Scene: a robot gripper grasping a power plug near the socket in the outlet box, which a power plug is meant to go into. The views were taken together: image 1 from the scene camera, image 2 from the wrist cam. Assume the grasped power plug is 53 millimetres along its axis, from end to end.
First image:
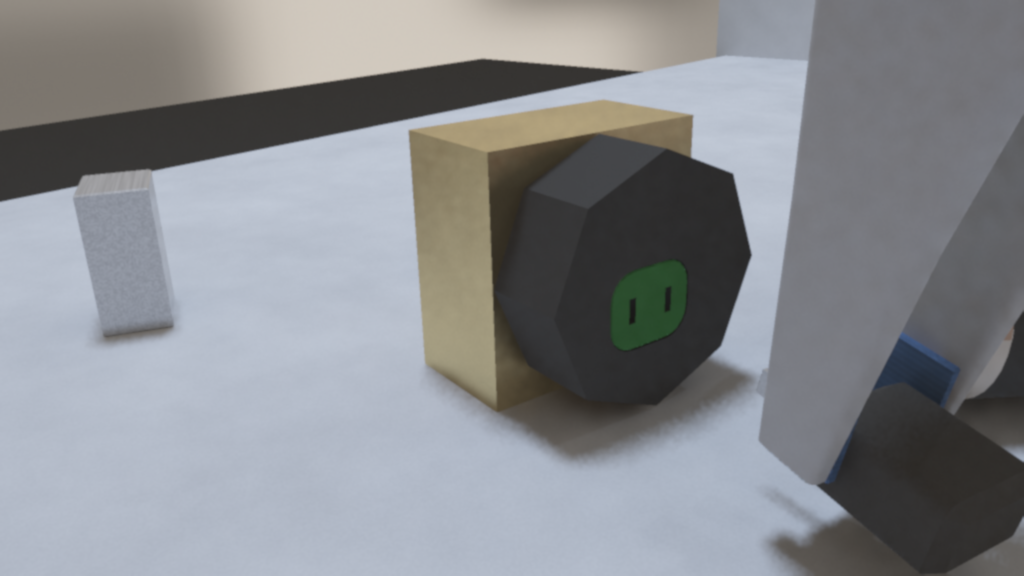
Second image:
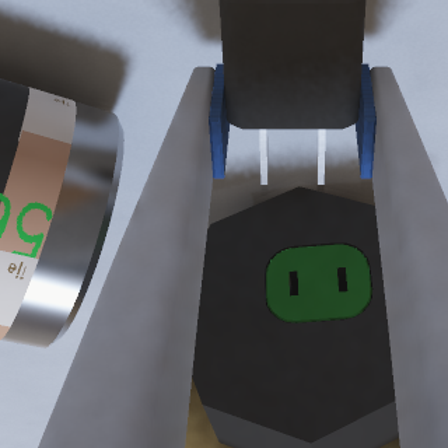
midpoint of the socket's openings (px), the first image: (650, 305)
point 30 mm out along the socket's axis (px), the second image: (309, 216)
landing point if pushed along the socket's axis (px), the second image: (306, 265)
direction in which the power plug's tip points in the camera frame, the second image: [0.00, 0.82, 0.58]
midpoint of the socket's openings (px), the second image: (317, 281)
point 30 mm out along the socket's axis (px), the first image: (742, 343)
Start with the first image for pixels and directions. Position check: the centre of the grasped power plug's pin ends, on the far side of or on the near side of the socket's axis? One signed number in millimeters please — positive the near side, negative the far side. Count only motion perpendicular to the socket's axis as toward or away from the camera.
-5
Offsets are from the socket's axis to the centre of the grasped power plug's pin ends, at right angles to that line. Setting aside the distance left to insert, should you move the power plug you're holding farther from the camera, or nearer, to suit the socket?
Nearer
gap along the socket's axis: 39 mm
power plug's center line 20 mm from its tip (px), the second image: (292, 106)
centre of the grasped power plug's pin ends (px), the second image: (292, 176)
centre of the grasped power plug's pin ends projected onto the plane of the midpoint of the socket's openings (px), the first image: (657, 319)
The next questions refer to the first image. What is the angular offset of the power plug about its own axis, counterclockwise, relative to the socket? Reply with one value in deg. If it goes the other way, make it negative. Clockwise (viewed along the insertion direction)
-1
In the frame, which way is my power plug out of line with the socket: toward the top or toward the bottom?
bottom
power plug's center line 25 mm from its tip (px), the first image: (868, 438)
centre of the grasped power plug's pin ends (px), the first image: (780, 372)
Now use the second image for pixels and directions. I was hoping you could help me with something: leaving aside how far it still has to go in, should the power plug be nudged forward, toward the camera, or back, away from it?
forward
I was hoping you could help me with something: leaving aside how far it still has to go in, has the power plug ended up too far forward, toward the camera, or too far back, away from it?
back
